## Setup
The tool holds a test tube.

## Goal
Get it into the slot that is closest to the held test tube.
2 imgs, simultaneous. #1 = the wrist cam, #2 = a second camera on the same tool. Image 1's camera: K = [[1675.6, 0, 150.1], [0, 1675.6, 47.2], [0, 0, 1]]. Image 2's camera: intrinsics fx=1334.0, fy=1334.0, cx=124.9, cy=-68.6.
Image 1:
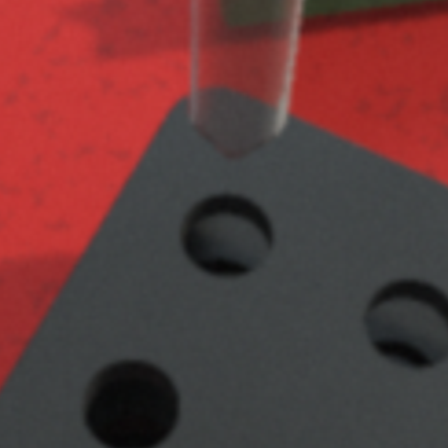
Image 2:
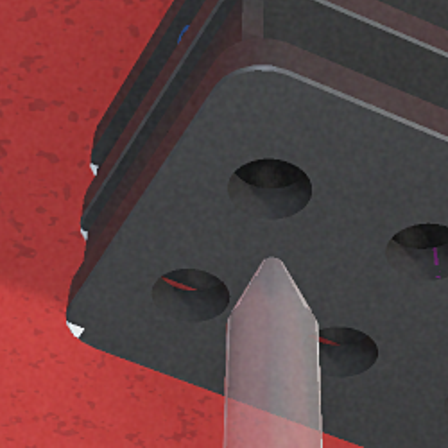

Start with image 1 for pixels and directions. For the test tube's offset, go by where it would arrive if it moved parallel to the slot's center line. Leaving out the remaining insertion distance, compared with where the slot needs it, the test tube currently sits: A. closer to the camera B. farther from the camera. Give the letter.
B
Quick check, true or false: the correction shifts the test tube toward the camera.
True
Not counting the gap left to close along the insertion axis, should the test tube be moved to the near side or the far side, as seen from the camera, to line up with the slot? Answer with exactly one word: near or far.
near
